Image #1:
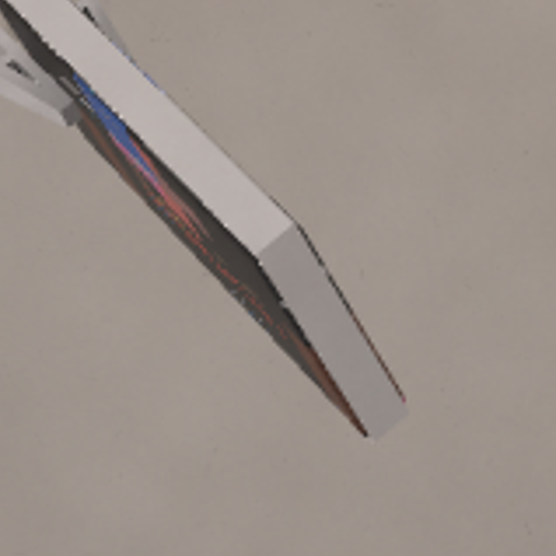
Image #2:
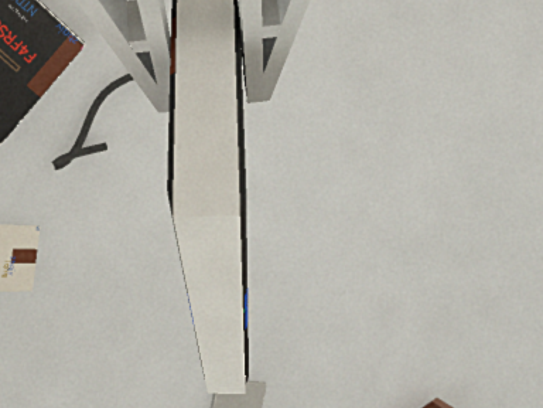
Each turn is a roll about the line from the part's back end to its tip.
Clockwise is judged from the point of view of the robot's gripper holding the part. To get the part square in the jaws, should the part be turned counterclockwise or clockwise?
counterclockwise
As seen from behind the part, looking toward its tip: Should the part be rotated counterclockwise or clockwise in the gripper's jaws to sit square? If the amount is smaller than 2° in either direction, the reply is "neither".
counterclockwise
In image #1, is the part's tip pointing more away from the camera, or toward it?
toward
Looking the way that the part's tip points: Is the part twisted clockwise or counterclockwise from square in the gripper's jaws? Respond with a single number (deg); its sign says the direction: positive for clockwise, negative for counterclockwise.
5
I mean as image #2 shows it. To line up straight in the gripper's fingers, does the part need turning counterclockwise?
yes
